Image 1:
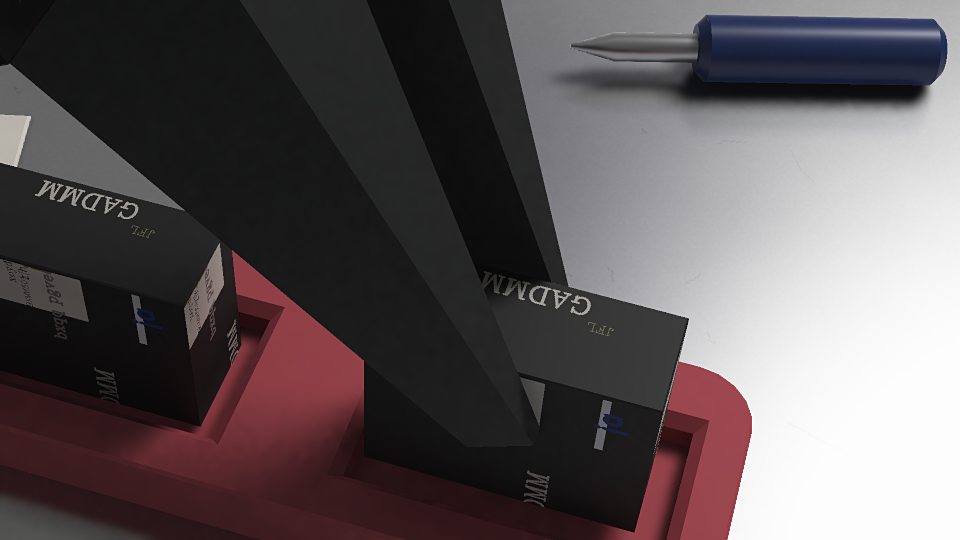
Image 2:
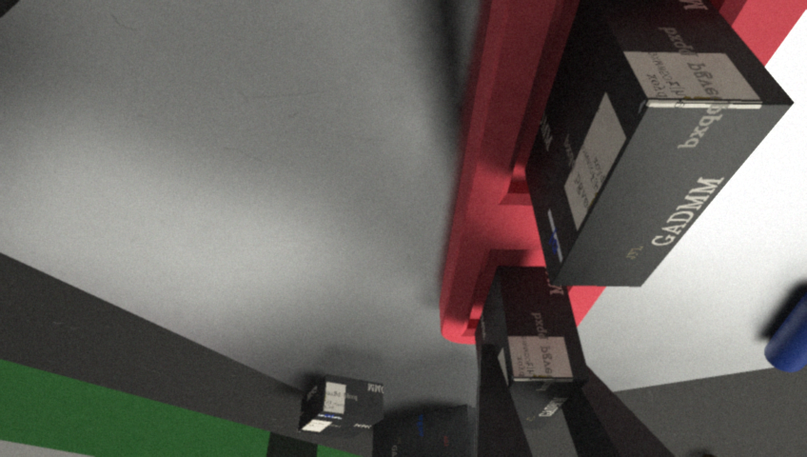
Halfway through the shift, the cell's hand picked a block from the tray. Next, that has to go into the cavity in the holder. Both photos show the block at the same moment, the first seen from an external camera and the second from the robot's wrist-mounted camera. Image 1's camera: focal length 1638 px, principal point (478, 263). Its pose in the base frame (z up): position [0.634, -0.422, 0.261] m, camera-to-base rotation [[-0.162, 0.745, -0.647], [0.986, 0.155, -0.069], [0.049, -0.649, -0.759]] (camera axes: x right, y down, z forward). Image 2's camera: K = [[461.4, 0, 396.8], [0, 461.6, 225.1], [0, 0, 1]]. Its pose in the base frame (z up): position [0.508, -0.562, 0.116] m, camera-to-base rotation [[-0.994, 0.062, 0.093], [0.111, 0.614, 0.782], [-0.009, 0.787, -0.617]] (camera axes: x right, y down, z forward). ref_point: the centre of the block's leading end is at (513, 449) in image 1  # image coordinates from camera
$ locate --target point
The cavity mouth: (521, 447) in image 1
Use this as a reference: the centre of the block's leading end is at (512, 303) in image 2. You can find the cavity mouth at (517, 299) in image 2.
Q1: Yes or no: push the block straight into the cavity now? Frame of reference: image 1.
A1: Yes. It's lined up and straight, so slide it straight in.
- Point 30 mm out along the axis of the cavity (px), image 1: (536, 331)
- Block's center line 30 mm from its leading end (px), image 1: (527, 332)
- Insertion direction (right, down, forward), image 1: [-0.05, 0.65, 0.76]
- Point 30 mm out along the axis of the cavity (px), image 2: (534, 395)
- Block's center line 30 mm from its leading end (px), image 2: (528, 401)
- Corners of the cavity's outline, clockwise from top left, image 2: (491, 253), (584, 254), (537, 335), (466, 334)
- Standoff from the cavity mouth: 2 mm
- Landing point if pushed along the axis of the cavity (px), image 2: (511, 298)
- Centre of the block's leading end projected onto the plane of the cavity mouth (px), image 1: (512, 456)
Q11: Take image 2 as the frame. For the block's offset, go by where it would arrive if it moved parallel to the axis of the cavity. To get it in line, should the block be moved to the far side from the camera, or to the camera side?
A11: To the far side from the camera, 2 mm.
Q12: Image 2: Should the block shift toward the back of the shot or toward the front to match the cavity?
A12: Toward the back
